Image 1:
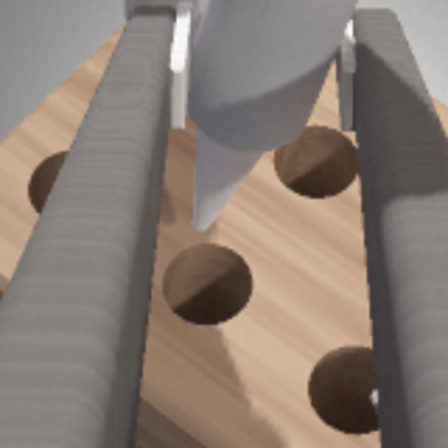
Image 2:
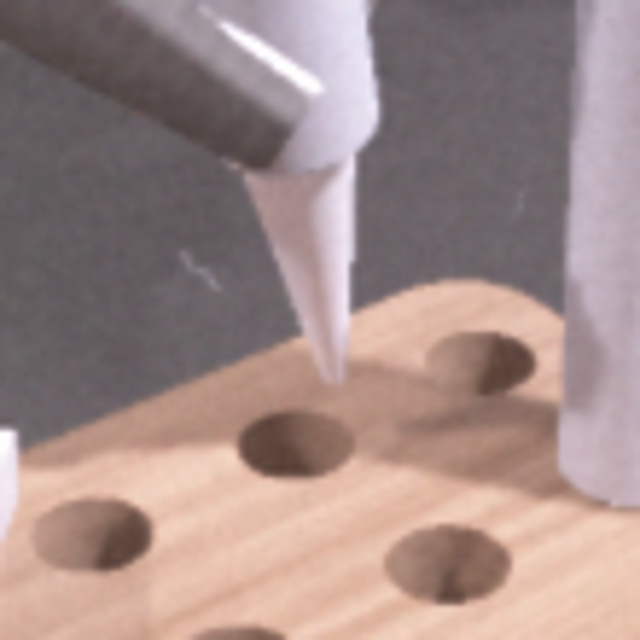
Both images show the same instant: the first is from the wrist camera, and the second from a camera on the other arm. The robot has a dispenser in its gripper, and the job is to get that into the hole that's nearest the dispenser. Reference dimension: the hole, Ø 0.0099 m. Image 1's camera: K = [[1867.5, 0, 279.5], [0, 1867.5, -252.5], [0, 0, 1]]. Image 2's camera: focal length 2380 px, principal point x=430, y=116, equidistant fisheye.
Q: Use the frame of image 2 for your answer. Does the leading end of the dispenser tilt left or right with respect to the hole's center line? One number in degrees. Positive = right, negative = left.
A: 6

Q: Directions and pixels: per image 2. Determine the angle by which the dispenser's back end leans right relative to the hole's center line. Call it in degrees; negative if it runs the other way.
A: -6

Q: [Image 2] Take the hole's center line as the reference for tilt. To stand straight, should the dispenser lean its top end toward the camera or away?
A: away

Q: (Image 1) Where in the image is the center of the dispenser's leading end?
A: x=200, y=223

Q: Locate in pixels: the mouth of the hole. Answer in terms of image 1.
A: x=207, y=283

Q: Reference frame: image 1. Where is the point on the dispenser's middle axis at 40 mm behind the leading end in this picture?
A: x=275, y=15

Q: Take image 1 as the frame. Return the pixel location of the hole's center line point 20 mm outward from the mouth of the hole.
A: x=205, y=180

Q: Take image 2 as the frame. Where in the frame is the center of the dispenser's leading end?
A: x=335, y=377

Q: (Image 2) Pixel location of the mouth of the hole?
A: x=296, y=444

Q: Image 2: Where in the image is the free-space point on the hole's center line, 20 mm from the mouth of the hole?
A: x=290, y=236

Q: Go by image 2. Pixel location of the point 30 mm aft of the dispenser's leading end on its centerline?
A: x=284, y=81

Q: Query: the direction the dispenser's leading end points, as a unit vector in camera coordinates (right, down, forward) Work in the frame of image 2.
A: [0.10, 0.78, 0.61]

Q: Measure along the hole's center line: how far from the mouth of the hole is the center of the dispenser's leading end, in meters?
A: 0.0068 m

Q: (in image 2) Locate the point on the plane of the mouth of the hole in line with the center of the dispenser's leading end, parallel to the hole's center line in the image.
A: x=336, y=445

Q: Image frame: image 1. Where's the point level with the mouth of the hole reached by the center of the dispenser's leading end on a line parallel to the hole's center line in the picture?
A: x=201, y=257

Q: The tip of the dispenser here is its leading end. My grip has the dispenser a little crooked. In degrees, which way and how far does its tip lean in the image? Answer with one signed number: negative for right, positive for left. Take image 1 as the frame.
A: 11°

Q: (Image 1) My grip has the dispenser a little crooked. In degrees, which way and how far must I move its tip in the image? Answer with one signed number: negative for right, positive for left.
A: -11°

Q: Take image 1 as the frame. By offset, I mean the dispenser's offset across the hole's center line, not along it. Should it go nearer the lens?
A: Yes

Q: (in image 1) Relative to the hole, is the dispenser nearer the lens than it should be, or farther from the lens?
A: Farther
